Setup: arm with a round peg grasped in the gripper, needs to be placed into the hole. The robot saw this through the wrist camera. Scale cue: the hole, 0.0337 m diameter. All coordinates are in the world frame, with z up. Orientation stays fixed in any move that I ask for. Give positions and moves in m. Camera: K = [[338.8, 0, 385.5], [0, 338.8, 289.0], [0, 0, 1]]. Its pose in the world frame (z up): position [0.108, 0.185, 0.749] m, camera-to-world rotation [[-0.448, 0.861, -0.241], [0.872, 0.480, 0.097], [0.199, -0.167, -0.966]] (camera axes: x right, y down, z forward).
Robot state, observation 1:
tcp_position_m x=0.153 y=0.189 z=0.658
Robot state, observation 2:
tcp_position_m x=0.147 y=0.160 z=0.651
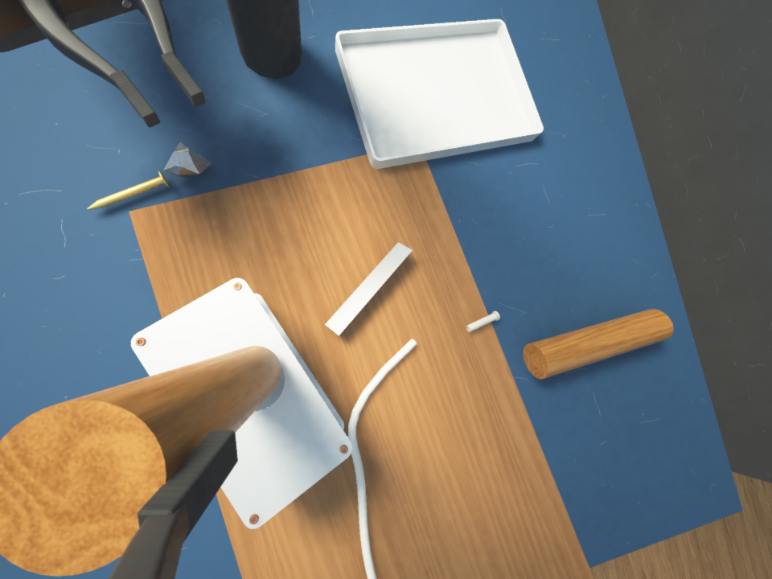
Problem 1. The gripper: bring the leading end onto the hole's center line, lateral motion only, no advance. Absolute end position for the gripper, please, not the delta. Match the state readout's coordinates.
x=0.152 y=0.163 z=0.651
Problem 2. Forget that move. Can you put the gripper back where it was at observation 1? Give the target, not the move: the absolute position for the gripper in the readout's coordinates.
x=0.153 y=0.189 z=0.658
